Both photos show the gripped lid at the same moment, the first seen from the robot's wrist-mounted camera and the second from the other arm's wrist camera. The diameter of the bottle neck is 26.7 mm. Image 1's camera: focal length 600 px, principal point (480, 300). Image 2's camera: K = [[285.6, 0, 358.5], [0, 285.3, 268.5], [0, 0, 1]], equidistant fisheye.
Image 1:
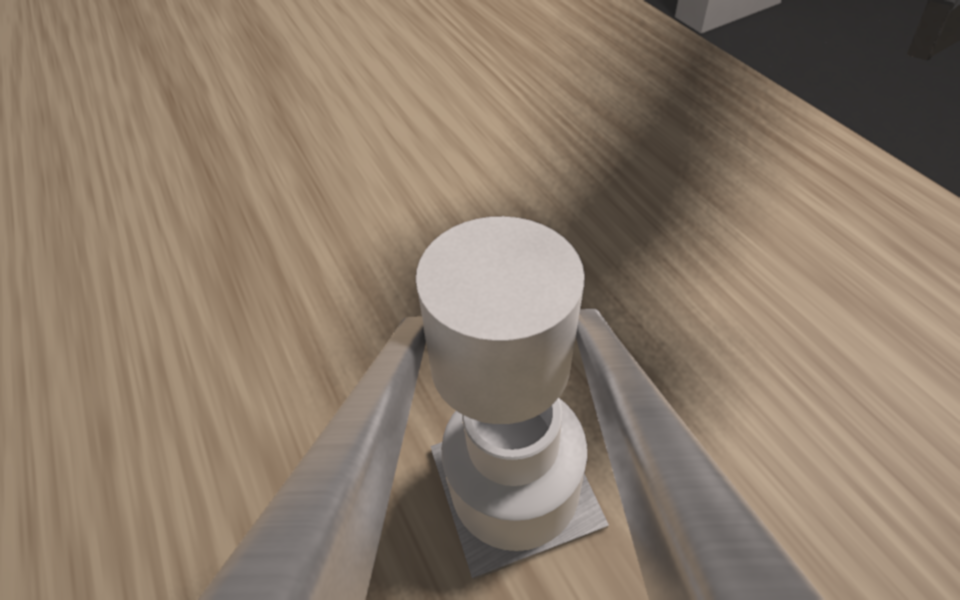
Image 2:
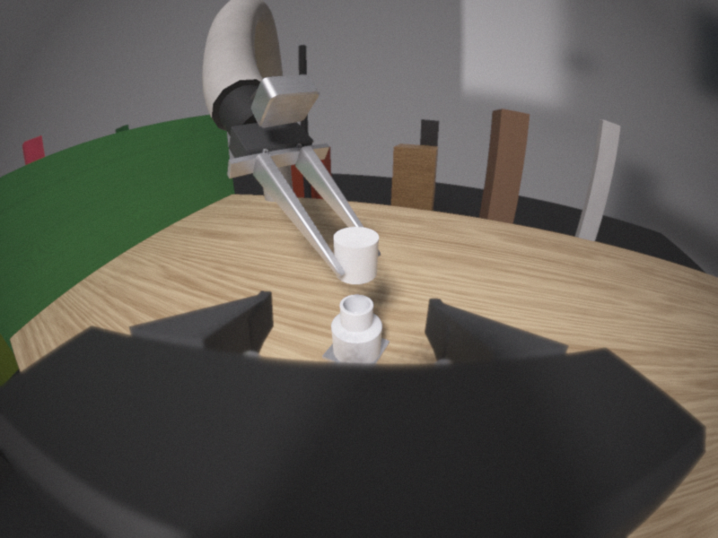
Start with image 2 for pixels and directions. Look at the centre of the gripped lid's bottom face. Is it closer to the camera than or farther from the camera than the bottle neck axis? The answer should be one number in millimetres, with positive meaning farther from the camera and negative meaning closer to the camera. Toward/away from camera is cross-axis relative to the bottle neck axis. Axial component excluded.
3

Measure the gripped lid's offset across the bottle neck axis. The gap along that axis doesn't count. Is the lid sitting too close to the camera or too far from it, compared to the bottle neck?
Too far

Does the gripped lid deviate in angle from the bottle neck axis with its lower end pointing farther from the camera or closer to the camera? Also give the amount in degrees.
3° farther

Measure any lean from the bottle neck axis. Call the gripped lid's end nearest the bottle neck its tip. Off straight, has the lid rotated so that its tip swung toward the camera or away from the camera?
Away from the camera
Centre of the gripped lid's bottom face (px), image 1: (500, 362)
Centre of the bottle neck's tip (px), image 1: (511, 410)
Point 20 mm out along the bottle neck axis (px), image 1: (509, 371)
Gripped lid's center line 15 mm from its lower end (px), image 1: (499, 321)
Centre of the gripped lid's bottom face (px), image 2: (356, 271)
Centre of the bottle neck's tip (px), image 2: (356, 304)
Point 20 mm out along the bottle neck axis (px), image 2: (356, 283)
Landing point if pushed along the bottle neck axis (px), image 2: (356, 301)
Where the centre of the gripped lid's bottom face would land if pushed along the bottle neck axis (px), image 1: (503, 419)

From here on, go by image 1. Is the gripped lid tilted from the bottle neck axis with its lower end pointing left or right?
Left
